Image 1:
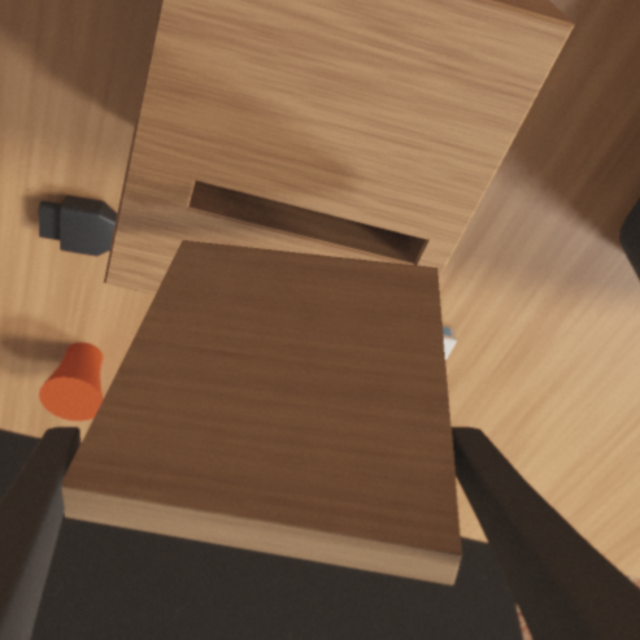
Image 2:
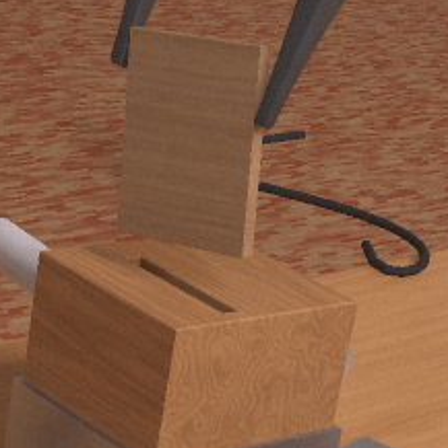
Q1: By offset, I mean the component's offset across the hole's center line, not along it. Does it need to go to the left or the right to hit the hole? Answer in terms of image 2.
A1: right
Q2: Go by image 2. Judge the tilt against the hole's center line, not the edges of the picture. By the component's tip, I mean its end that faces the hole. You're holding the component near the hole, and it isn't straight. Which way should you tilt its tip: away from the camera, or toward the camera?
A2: away
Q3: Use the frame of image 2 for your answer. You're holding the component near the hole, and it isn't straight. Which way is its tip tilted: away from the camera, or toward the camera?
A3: toward
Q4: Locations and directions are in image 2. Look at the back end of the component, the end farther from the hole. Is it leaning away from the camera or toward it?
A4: Away
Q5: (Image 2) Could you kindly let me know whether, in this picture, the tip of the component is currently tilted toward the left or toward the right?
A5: The tip is tilted toward the right.
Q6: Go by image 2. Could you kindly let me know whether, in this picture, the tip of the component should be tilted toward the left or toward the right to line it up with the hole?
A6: The tip should be tilted toward the left.
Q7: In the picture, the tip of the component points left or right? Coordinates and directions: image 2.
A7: right
